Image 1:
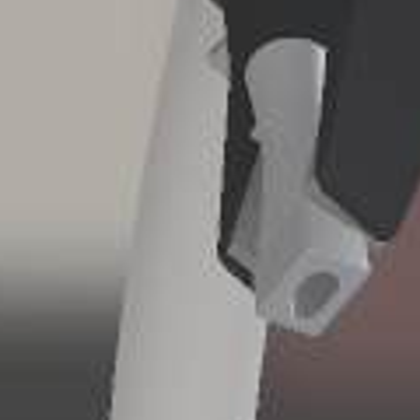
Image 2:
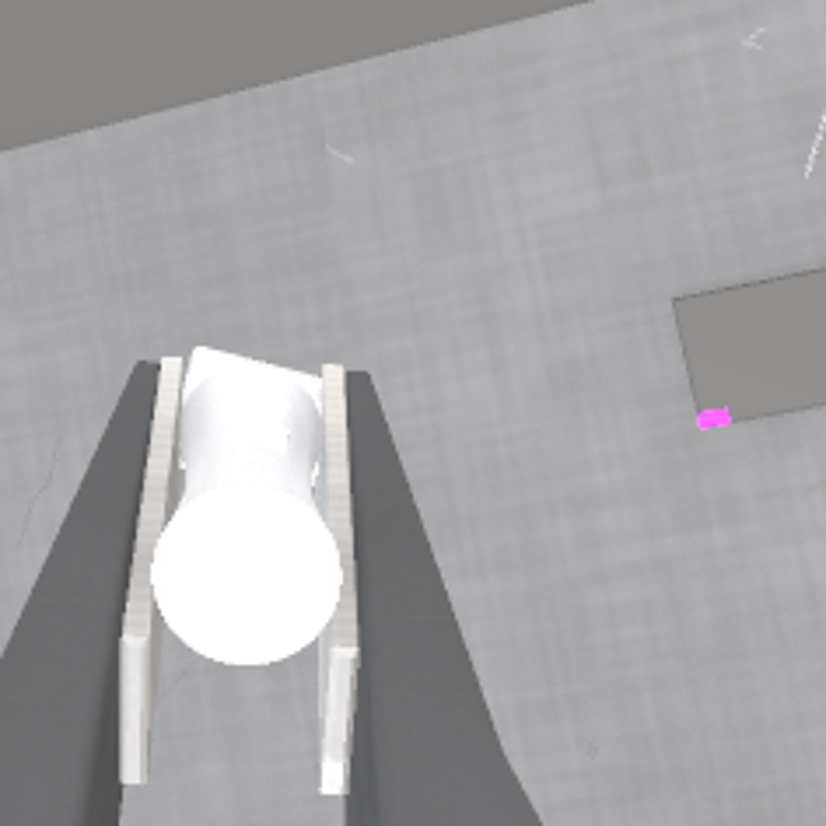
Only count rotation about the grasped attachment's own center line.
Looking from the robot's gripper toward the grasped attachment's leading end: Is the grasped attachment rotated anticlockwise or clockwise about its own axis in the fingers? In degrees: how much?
clockwise, 12°
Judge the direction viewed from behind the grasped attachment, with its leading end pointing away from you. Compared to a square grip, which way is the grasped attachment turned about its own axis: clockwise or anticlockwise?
clockwise
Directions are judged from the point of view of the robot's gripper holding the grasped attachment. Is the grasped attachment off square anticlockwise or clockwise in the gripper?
clockwise
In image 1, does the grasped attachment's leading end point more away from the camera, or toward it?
toward
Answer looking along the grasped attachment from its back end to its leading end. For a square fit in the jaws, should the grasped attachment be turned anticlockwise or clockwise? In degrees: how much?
anticlockwise, 12°
